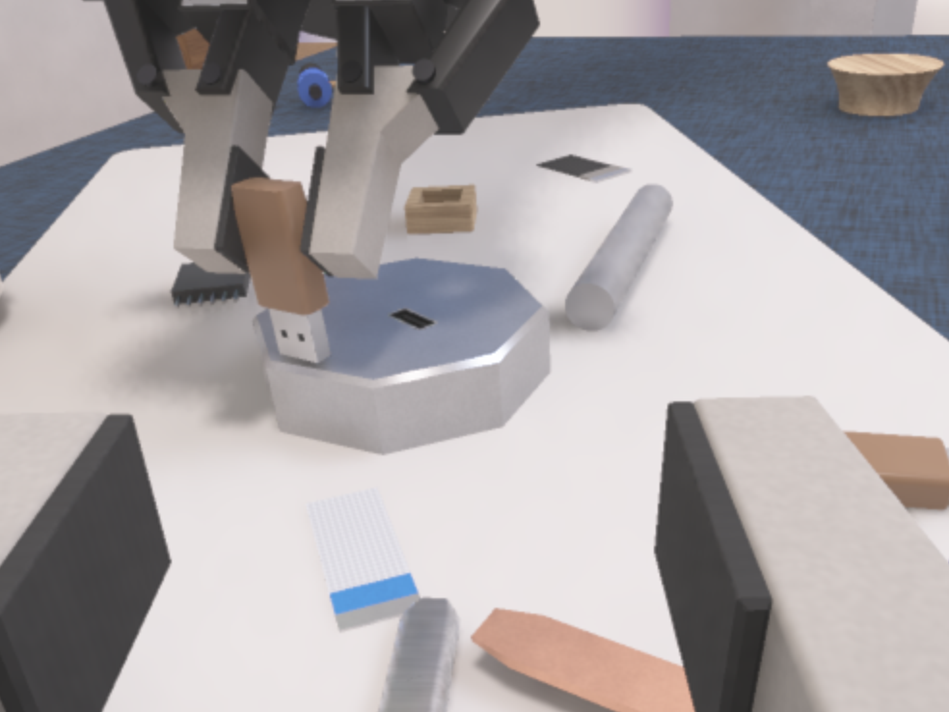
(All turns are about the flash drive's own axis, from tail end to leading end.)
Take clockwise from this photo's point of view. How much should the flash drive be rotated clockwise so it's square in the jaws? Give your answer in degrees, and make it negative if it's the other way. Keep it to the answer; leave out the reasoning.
-21

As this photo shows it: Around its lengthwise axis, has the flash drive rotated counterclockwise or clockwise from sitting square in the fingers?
Clockwise

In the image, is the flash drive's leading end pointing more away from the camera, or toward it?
Away
